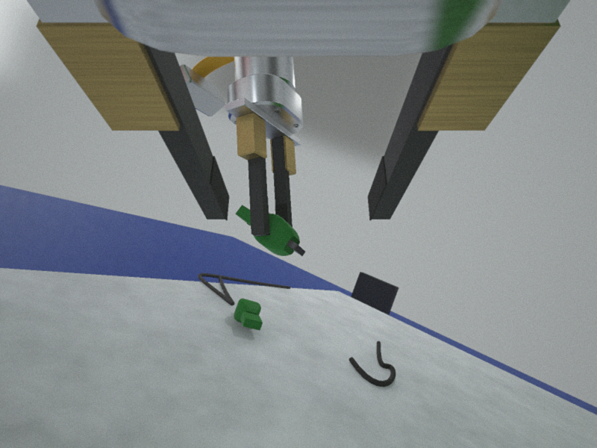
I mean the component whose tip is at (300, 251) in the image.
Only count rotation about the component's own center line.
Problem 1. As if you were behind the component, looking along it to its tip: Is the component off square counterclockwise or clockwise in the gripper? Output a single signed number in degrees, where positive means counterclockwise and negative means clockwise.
15.4

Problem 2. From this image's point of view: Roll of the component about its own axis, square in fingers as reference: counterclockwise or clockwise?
clockwise

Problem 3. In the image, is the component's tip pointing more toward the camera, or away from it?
toward

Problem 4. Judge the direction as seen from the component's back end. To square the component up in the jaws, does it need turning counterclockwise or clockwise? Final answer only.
clockwise
